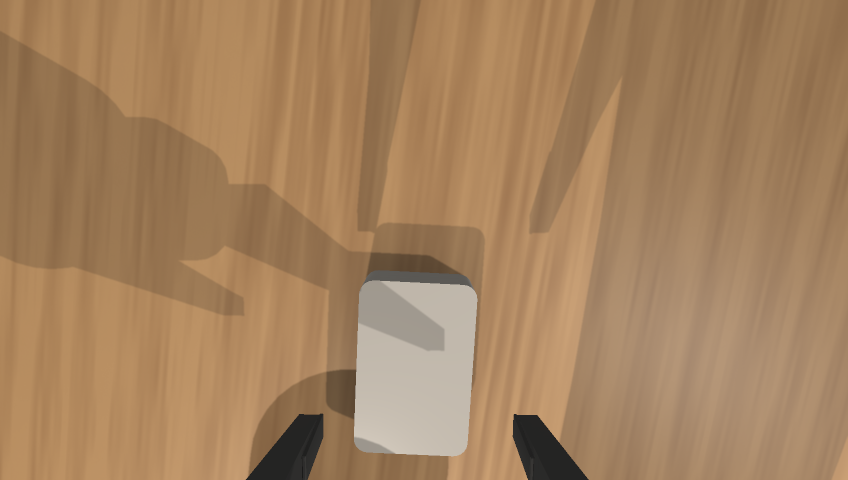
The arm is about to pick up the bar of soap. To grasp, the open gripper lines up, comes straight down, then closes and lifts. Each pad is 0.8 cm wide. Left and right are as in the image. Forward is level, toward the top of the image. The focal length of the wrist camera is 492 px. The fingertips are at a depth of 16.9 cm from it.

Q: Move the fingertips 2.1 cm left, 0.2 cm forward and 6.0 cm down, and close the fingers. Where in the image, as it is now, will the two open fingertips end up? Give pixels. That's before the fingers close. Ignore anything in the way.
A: (302, 356) and (442, 356)

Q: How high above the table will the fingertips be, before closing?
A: 0.5 cm

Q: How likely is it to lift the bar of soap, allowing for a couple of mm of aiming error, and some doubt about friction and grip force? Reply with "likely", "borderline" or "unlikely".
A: unlikely

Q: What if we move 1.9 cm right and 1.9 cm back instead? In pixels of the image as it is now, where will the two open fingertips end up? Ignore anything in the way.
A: (380, 476) and (567, 476)

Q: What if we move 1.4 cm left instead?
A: (282, 424) and (471, 425)

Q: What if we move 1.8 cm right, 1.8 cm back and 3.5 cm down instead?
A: (383, 422) and (538, 423)

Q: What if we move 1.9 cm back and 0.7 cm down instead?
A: (328, 464) and (508, 464)

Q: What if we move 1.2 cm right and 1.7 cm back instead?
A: (359, 471) and (546, 472)

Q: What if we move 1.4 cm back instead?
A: (324, 461) and (512, 462)

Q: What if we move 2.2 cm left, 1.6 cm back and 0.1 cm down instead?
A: (263, 468) and (449, 468)
